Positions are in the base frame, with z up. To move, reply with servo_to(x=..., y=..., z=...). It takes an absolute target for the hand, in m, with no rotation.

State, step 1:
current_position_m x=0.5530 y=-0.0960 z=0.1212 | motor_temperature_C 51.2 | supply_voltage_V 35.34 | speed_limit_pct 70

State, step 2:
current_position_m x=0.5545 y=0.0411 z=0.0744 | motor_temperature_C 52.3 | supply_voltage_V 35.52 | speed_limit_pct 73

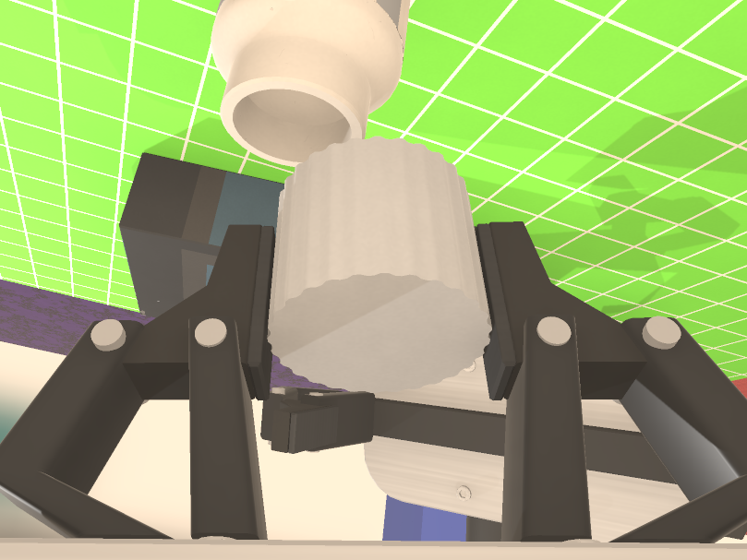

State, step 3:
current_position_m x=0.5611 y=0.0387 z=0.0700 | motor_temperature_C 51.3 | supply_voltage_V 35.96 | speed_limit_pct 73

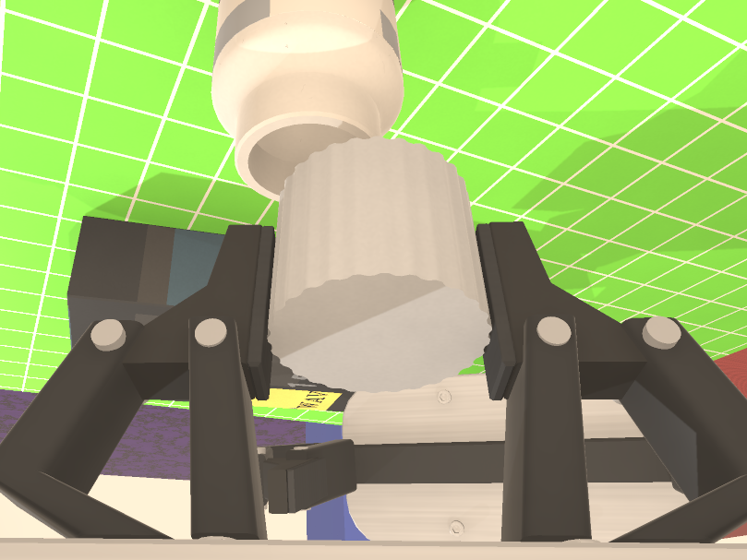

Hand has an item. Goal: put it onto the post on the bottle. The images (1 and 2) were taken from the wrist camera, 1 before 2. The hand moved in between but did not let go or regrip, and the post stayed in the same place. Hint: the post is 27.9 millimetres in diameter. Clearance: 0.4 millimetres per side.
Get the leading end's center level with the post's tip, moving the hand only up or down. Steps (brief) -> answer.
Now at x=0.5611 y=0.0387 z=0.0700
Move by x=0.0000 y=0.0000 z=-0.0090
x: 0.5611 + 0.0000 = 0.5611
y: 0.0387 + 0.0000 = 0.0387
z: 0.0700 - 0.0090 = 0.0610
Final answer: servo_to(x=0.5611, y=0.0387, z=0.0610)

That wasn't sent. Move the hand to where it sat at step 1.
servo_to(x=0.5530, y=-0.0960, z=0.1212)
